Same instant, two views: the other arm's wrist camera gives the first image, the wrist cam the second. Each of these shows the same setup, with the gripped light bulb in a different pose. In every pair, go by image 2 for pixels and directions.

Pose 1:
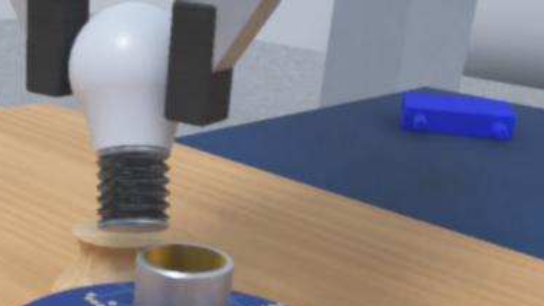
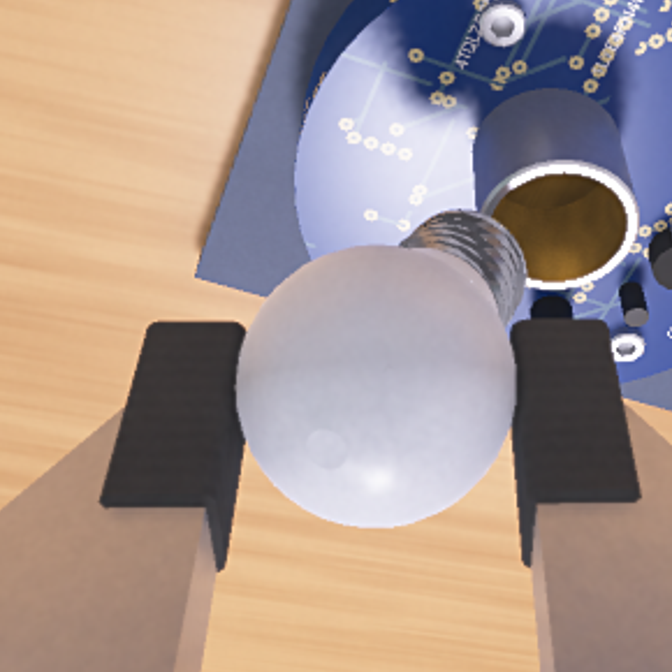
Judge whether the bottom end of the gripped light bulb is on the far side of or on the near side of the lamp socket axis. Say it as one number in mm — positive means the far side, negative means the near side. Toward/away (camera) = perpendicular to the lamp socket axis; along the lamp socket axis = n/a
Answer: 1.0
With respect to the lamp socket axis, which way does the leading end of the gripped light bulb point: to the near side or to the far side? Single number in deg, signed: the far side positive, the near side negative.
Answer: 21
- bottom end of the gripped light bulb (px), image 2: [465, 268]
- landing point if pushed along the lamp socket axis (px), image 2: [464, 246]

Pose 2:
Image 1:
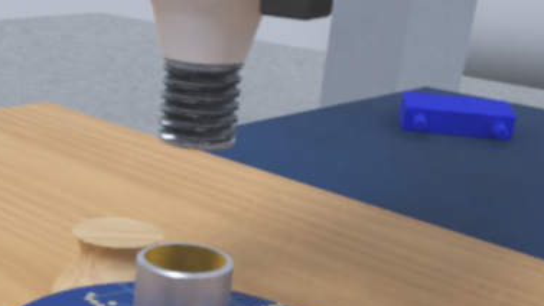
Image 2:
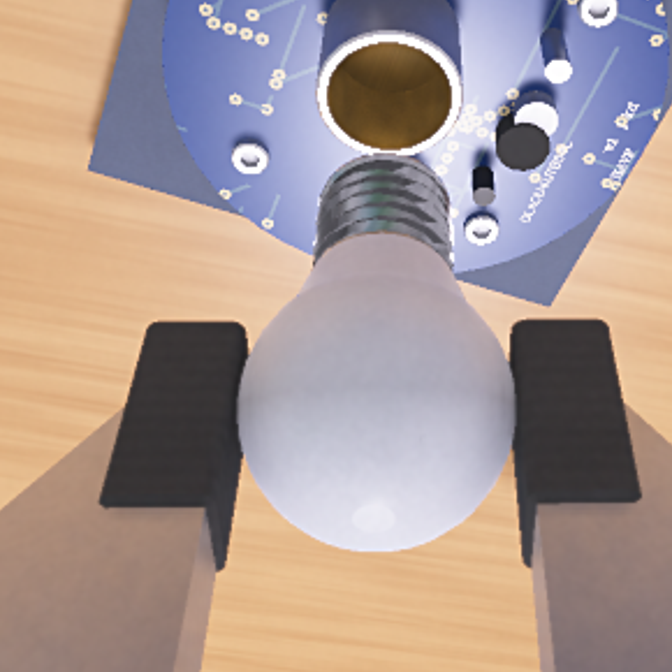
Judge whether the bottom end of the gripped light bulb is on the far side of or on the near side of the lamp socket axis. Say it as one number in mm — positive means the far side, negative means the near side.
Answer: 0.0
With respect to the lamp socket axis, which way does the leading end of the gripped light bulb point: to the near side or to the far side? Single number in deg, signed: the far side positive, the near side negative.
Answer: 0
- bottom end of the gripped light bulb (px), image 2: [385, 204]
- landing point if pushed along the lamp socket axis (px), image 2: [389, 97]

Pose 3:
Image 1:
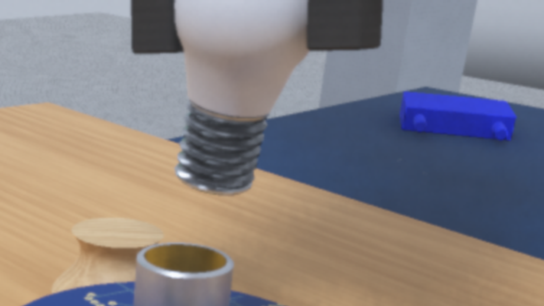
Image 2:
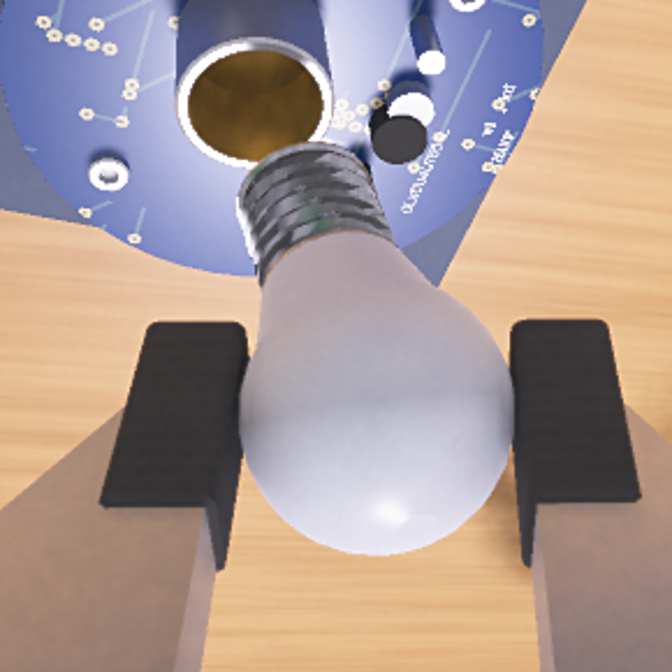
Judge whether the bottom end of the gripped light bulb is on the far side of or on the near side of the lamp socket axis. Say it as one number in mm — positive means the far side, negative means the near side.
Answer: 0.0
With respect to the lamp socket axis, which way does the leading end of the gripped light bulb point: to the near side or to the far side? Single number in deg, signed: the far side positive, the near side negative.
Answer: -3
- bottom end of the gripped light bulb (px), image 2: [302, 190]
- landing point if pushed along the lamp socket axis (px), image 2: [293, 105]

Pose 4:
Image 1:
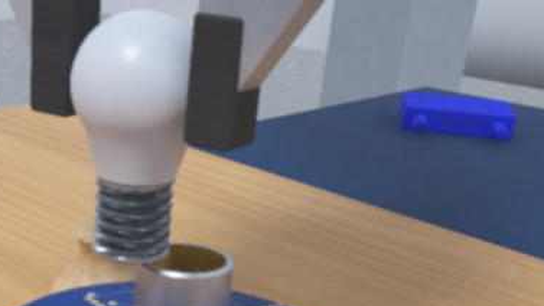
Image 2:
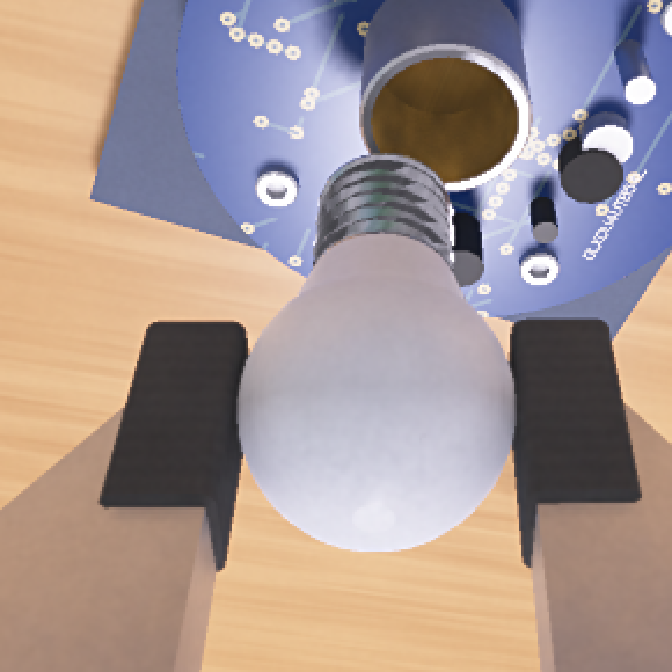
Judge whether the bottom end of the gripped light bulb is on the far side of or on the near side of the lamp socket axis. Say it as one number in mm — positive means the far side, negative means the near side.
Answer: 8.7
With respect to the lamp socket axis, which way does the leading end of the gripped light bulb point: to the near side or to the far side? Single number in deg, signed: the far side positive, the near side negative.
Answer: 0
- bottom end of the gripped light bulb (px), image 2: [385, 204]
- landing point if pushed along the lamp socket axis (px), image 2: [386, 193]

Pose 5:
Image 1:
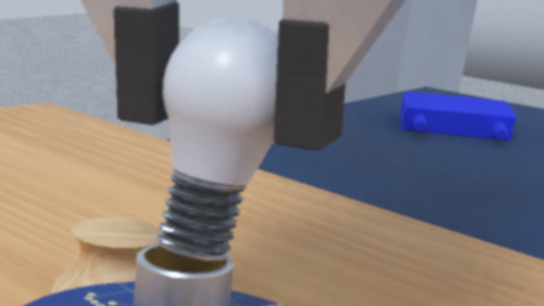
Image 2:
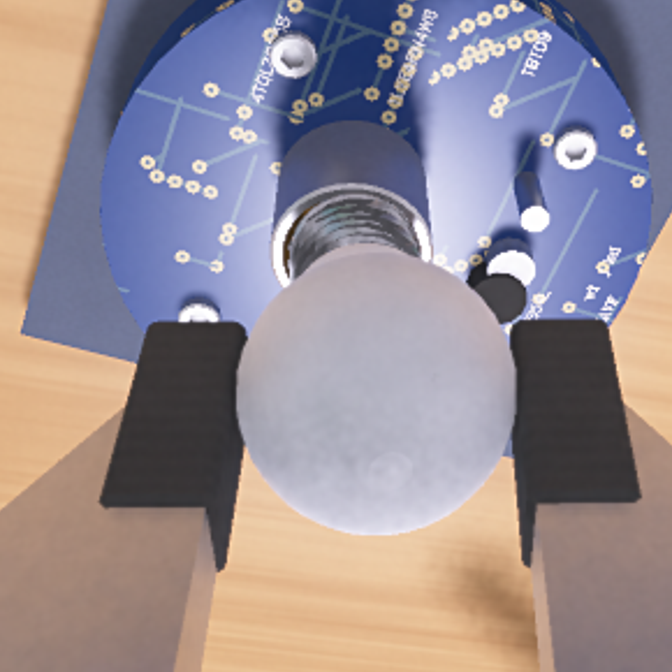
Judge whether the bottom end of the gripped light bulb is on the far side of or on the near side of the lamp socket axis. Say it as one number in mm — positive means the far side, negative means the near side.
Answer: -1.5
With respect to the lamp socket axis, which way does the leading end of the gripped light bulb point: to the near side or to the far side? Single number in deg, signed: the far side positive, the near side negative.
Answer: 9
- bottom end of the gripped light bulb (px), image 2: [354, 250]
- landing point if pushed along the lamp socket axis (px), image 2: [354, 244]

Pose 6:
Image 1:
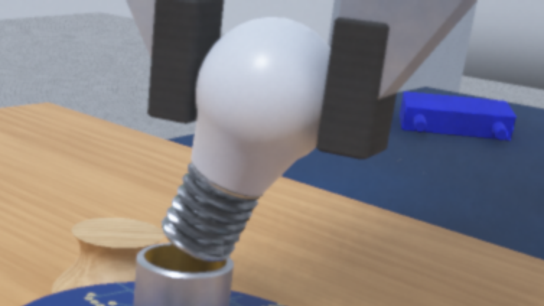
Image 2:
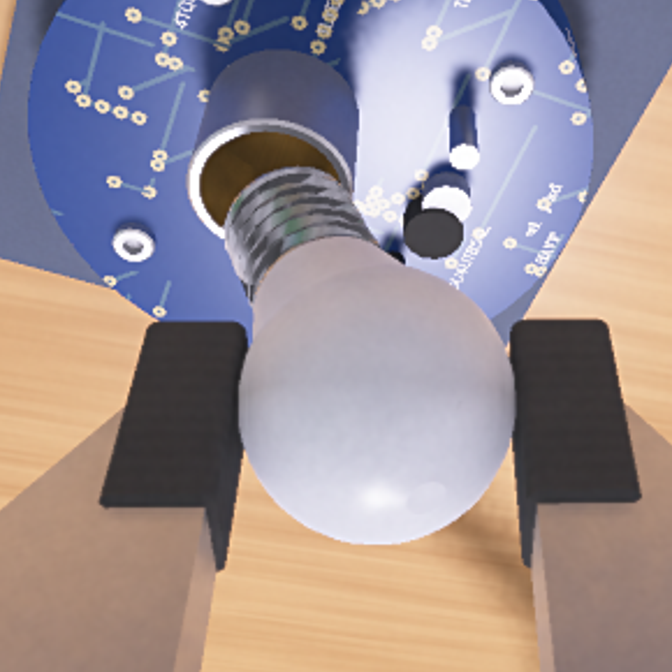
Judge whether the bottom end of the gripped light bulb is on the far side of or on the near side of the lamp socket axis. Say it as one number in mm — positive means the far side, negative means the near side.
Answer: 0.3
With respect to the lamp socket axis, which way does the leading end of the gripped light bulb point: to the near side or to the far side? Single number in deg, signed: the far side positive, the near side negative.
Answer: 7
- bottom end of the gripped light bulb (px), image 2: [288, 221]
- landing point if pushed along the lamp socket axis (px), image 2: [291, 197]
